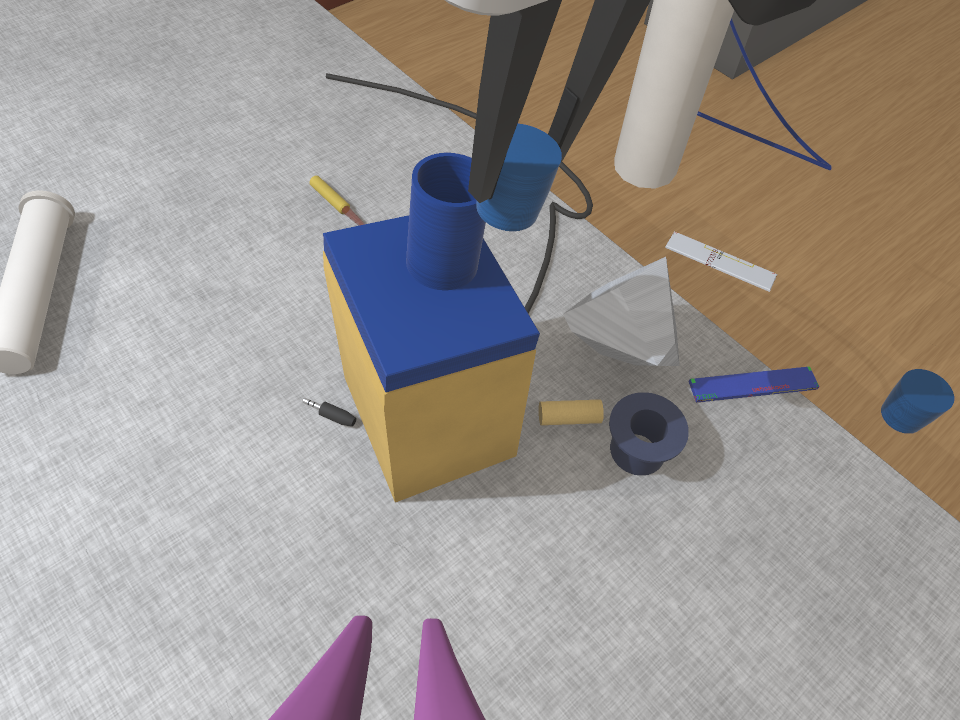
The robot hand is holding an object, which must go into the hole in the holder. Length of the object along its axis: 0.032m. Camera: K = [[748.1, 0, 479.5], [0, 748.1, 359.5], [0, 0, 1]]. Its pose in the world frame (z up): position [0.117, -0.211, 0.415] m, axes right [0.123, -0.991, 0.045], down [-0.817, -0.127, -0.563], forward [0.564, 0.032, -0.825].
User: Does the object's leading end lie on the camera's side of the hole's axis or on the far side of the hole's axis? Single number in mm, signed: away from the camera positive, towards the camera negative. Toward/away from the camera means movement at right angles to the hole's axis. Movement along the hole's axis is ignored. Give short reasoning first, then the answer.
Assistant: Leading end at x=507, y=208, hole at x=452, y=178
Gap along the axis ≈ 4.3 mm
Pushed straight in, it lands at x=505, y=216
Its miss has a component of 27.8 px towards the camera
Scale that way ≈ 1.52 px/mm
Offset = 27.8 / 1.52 = 18.3 mm
So: -18.3
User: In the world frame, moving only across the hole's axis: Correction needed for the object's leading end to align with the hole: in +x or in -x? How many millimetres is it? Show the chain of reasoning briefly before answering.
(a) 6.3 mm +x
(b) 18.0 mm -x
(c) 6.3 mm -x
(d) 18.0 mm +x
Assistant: Move right ≈ -25.7 mm, along [0.01, -1.00, -0.08]
Move away from the camera ≈ 18.3 mm, along [1.00, 0.01, -0.05]
x: -25.7 × 0.01 + 18.3 × 1.0 = 18.0 mm
So: d
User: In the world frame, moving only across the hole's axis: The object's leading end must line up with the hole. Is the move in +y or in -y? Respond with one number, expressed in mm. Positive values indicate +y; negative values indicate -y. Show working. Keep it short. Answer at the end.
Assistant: Move right ≈ -25.7 mm, along [0.01, -1.00, -0.08]
Move away from the camera ≈ 18.3 mm, along [1.00, 0.01, -0.05]
y: -25.7 × -1.0 + 18.3 × 0.01 = 25.9 mm
So: 25.9
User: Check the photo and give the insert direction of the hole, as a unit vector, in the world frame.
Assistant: [-0.05, 0.08, -1.00]
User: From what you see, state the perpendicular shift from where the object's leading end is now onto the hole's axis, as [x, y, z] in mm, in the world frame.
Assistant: [18.0, 25.8, 1.2]
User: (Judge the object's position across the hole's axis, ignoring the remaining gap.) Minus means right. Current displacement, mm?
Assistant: -25.7 mm
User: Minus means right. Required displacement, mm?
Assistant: 25.7 mm
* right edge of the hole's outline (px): x=487, y=184
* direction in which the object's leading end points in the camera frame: [-0.15, 0.58, 0.80]
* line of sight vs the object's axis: 48°
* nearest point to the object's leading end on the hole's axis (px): x=453, y=171
